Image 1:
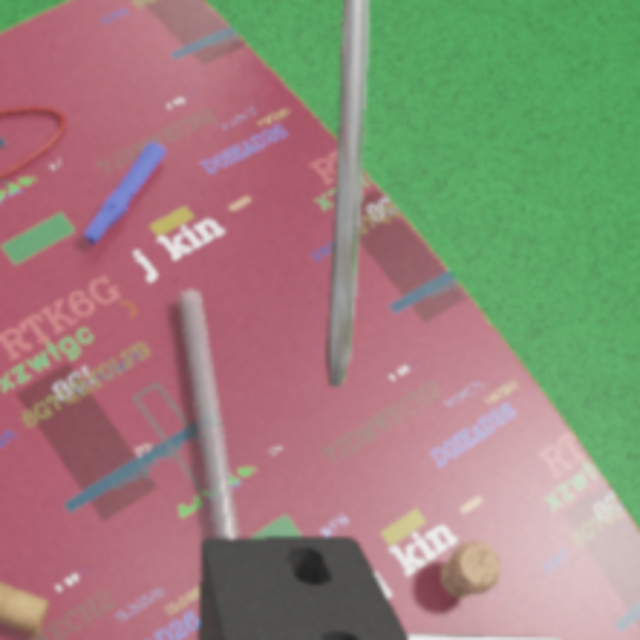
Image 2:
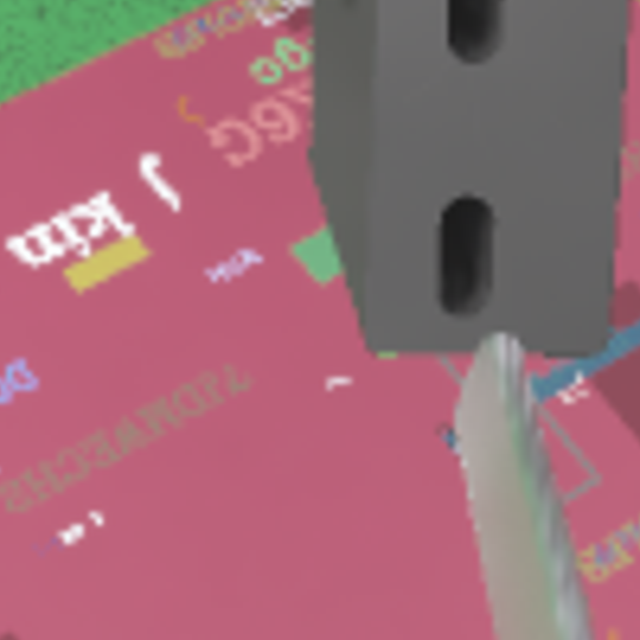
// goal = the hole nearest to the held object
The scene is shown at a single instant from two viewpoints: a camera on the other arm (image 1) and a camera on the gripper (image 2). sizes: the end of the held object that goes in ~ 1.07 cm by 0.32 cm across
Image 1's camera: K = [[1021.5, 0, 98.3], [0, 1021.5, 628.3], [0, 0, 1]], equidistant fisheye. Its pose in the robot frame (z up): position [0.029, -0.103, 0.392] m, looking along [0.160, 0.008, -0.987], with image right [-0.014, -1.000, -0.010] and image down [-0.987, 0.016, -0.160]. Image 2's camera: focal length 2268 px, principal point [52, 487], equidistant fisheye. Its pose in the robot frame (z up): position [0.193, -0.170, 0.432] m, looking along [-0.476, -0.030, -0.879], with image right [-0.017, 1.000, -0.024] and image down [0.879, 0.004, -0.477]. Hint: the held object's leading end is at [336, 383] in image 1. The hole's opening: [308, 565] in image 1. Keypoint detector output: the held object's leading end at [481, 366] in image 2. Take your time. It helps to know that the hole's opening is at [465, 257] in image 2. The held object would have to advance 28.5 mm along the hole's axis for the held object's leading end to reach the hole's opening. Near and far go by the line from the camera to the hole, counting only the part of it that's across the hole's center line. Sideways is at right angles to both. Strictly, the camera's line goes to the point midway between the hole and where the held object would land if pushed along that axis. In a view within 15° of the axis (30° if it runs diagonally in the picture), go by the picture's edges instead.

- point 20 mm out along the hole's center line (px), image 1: [318, 442]
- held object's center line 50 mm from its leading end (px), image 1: [354, 39]
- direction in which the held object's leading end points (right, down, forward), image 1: [-0.02, 0.91, 0.40]
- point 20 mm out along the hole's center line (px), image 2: [495, 318]
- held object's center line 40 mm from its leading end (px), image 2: [535, 594]
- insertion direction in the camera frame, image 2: [0.03, -0.38, 0.92]
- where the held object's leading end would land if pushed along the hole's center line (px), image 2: [440, 273]
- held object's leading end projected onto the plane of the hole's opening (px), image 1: [322, 560]
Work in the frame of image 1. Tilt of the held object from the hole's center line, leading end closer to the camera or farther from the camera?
closer
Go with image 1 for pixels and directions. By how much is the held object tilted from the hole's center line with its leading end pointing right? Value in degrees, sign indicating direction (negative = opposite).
-1
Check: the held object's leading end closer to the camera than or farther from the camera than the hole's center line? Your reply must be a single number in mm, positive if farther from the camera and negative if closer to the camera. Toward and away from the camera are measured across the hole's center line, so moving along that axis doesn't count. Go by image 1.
+2.3
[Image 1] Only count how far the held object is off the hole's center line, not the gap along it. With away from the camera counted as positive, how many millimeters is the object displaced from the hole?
2.3 mm
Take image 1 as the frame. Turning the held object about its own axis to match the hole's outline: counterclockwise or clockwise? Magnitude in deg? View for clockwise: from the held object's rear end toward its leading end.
counterclockwise, 18°
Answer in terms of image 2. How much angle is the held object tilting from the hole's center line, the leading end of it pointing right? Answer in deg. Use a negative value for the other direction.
+5
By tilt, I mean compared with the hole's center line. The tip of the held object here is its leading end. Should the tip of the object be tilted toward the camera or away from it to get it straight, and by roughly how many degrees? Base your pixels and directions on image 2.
Away from the camera, 4°
